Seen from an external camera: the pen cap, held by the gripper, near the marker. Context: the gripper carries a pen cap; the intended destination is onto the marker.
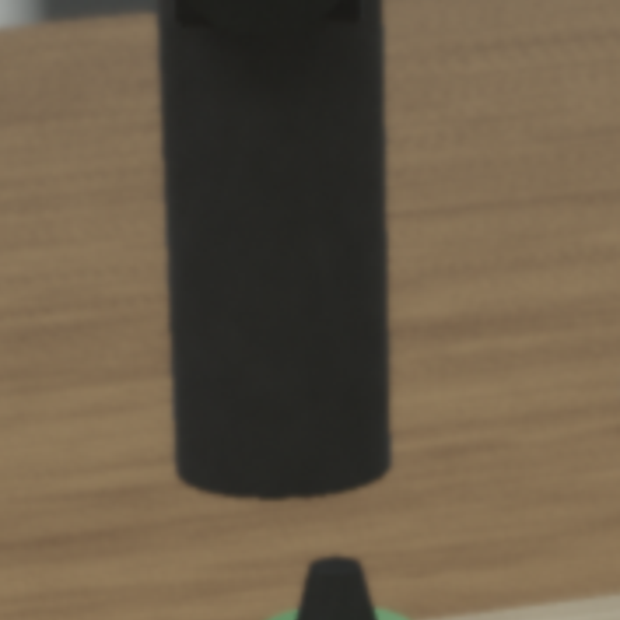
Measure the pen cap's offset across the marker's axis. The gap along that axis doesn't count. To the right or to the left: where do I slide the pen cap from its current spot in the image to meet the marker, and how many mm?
To the right, 3 mm

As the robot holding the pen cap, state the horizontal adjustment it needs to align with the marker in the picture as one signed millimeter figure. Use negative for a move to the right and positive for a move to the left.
-3 mm

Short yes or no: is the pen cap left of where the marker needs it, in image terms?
Yes

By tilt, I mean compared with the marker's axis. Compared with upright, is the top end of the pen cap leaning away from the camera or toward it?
away

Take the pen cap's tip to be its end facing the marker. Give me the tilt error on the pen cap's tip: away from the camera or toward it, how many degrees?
Toward the camera, 3°

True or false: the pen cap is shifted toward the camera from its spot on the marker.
False

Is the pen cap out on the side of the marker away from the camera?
Yes

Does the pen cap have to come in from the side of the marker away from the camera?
Yes
